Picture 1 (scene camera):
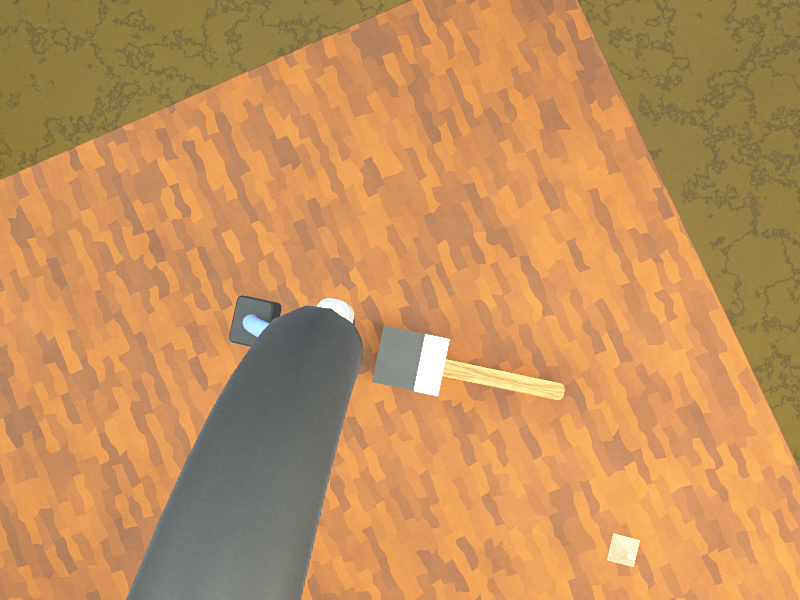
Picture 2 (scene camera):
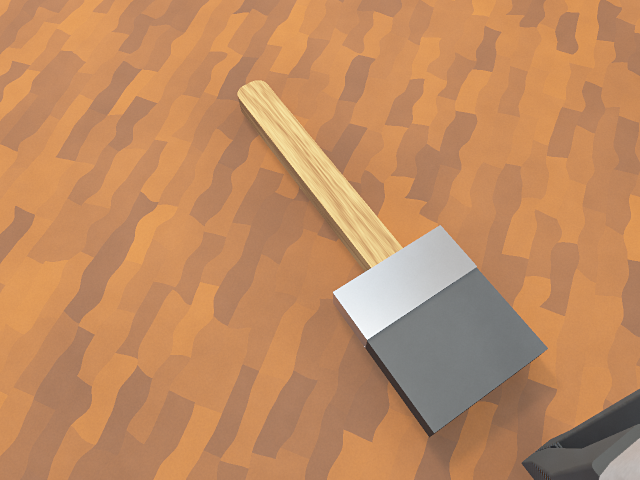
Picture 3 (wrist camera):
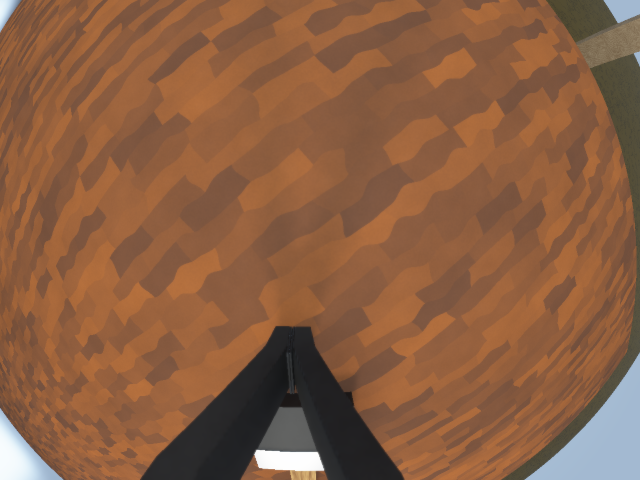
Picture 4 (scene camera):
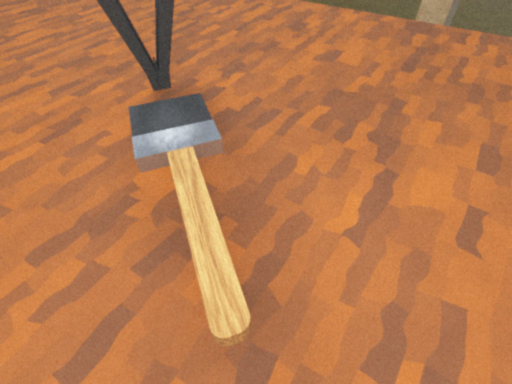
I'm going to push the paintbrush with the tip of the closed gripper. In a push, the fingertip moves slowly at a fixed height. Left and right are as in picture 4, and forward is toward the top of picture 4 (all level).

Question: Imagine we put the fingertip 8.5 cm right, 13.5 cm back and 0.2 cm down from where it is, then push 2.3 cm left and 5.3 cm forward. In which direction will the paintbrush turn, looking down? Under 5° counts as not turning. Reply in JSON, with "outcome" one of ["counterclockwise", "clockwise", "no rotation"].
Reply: {"outcome": "counterclockwise"}
